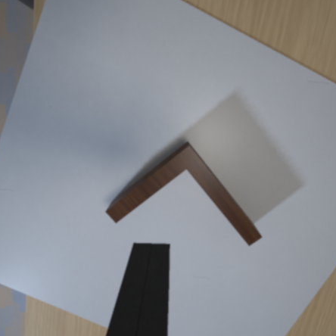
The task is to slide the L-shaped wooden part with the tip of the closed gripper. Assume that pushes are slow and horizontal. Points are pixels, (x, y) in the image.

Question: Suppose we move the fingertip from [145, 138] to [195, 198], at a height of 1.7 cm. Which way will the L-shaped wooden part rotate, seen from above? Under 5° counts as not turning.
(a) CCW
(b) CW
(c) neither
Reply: c
